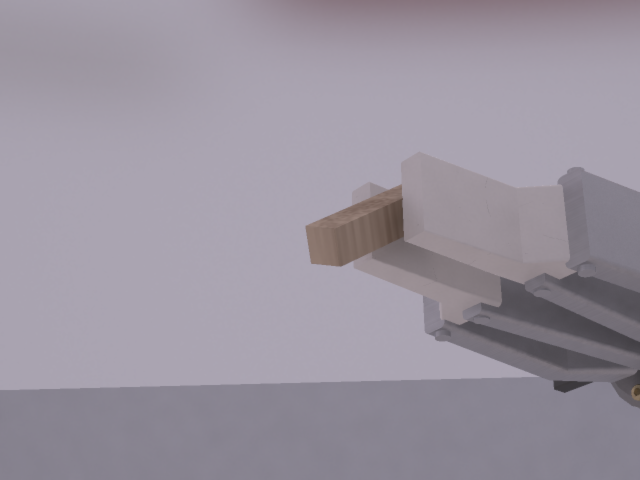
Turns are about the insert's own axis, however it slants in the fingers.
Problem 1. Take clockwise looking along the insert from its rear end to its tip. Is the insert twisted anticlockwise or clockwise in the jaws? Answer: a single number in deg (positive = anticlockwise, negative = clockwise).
+26

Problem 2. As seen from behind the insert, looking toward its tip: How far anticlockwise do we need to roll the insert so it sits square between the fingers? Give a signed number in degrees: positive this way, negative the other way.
-26
